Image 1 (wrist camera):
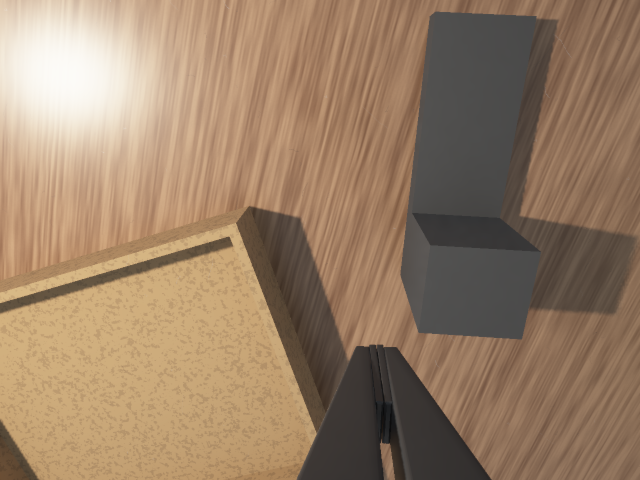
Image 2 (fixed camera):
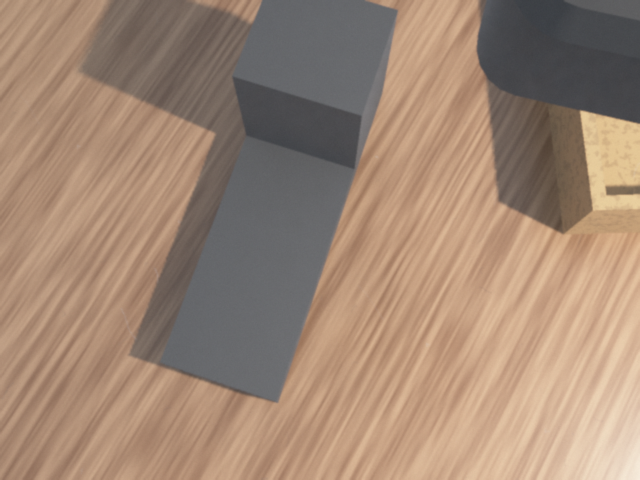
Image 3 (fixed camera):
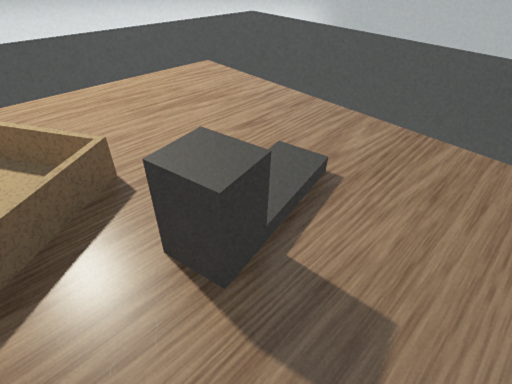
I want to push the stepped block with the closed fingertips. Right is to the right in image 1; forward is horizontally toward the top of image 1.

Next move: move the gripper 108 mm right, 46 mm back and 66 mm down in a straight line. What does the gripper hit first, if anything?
Nothing
